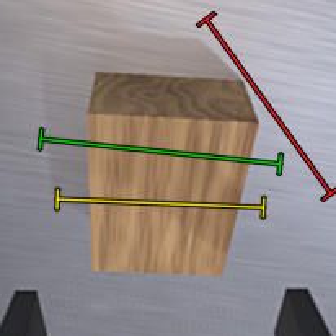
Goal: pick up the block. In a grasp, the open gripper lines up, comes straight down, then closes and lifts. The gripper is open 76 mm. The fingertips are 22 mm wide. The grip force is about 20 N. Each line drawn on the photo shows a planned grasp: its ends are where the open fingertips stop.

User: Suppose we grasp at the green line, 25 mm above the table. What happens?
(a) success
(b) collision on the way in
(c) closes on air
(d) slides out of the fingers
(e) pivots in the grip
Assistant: a
